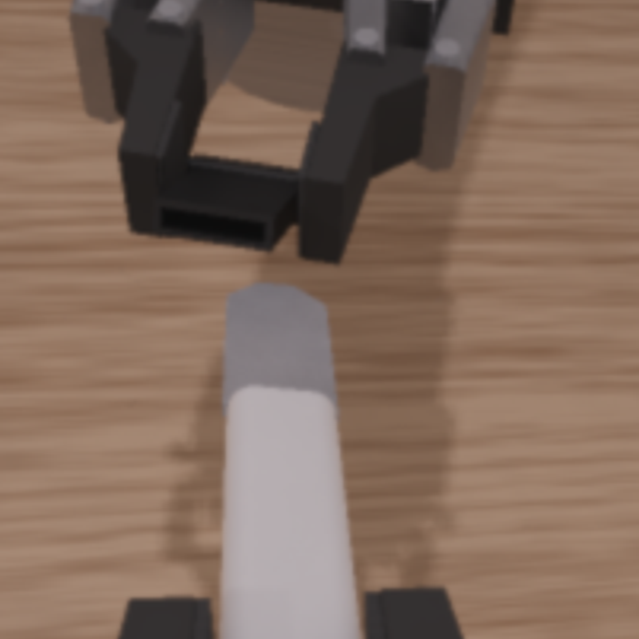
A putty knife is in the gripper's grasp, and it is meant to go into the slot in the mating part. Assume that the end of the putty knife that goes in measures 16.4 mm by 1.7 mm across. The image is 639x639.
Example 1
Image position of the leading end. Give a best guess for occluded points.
x=275, y=286
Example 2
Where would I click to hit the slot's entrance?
x=212, y=225
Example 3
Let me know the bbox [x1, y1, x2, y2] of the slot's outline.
[160, 206, 266, 243]
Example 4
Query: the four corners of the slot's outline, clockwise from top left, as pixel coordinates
x=161, y=206, x=266, y=222, x=264, y=243, x=160, y=228
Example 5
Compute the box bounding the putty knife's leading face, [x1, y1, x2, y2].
[257, 282, 293, 290]
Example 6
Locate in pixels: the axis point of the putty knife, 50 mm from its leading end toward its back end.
x=280, y=424
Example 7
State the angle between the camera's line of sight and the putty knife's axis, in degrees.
22°
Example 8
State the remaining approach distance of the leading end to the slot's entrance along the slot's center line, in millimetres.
4 mm
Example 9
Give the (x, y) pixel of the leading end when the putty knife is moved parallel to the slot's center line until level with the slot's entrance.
x=279, y=281
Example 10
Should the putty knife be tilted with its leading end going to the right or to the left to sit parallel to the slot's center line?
Right
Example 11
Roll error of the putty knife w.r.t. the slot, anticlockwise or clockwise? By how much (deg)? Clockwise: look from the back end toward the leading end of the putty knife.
Clockwise, 1°
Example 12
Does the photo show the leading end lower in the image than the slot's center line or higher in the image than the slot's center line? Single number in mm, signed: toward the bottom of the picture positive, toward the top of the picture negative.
9
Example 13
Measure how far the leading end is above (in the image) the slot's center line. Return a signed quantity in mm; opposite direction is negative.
-9
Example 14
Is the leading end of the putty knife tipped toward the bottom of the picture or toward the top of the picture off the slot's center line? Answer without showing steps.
Up
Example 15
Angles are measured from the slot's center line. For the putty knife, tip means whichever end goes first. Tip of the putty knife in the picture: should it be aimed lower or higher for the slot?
lower
